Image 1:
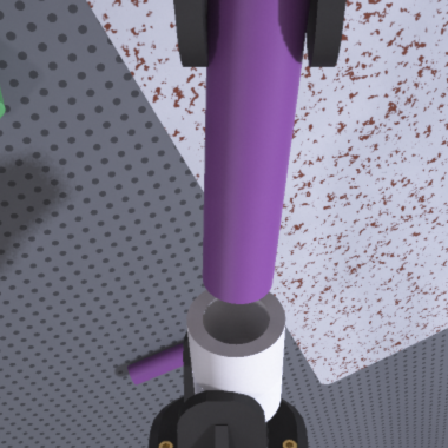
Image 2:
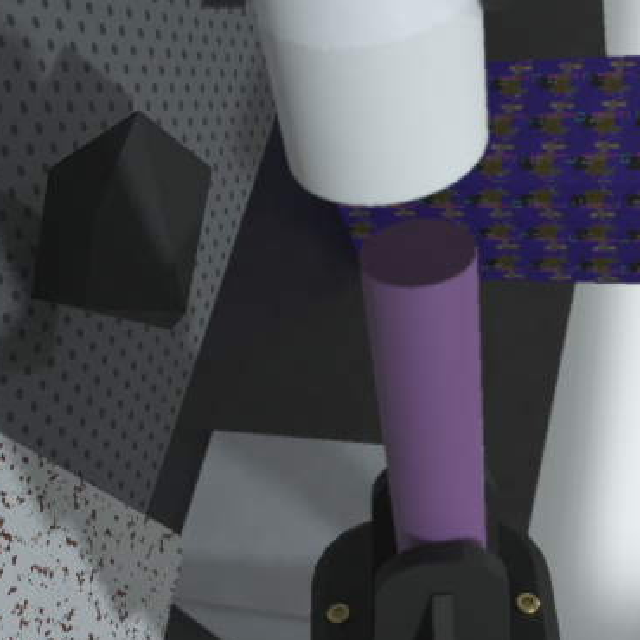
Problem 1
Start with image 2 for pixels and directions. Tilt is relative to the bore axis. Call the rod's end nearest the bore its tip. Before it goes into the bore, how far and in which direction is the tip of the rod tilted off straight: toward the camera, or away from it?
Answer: 4° away from the camera
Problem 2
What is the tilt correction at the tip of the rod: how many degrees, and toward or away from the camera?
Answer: 4° toward the camera
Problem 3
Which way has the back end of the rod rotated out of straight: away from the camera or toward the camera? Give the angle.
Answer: Toward the camera, 4°
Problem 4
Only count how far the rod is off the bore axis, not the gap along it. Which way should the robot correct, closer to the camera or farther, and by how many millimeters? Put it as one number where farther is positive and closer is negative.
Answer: +0.6 mm
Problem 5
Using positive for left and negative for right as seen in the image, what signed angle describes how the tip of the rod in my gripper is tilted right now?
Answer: -2°
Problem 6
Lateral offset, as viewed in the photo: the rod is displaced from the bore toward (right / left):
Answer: Right
